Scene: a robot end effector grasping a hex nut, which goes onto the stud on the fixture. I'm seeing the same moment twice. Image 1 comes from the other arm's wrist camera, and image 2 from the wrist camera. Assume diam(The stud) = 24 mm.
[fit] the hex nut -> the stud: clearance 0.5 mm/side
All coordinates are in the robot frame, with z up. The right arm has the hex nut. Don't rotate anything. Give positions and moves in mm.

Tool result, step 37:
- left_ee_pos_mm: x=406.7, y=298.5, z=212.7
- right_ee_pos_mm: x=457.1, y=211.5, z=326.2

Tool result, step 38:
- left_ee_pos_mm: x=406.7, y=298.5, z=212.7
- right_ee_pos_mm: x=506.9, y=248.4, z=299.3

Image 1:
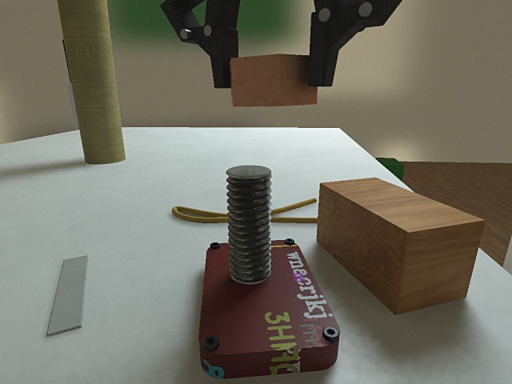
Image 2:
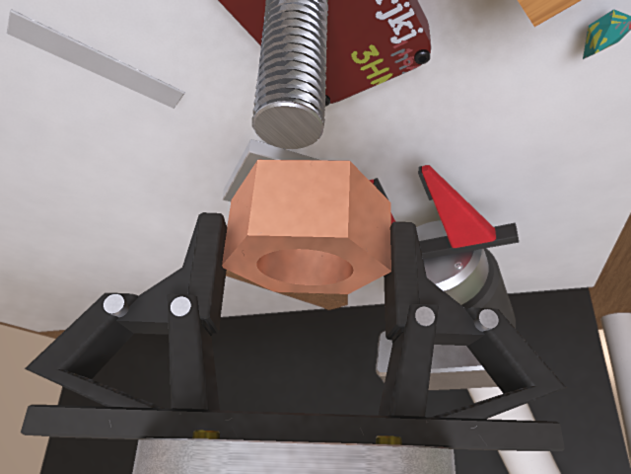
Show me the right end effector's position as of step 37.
x=457.1, y=211.5, z=326.2
